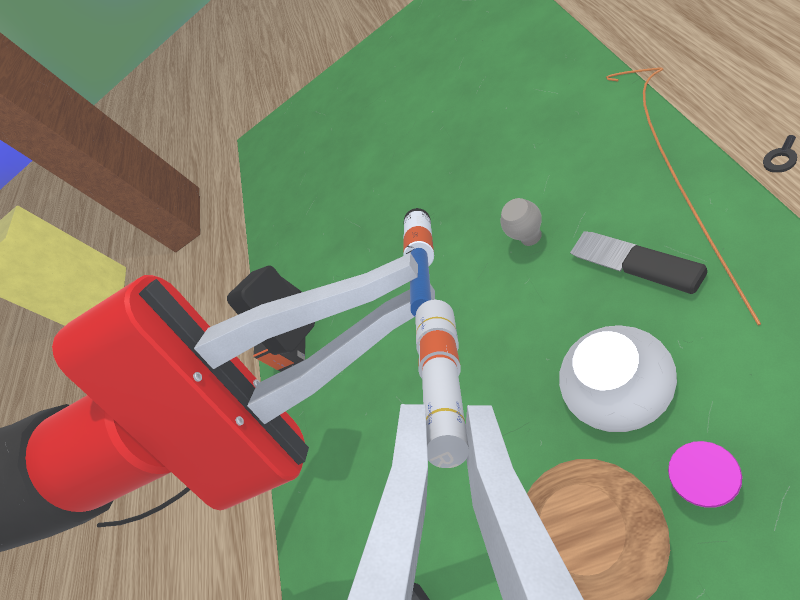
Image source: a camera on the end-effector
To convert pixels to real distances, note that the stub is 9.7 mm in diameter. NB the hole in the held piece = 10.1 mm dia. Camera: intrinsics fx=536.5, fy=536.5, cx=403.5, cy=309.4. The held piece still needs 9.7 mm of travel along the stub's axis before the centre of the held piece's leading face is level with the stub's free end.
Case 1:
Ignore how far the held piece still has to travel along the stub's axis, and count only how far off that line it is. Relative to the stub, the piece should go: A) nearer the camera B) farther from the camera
B
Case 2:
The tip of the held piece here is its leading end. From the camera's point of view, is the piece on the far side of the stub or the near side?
The near side
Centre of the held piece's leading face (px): [434, 316]
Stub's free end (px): [421, 308]
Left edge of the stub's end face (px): [410, 309]
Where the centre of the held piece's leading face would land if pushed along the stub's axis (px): [433, 305]
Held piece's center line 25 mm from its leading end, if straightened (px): [437, 347]
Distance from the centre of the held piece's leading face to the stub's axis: 5.7 mm
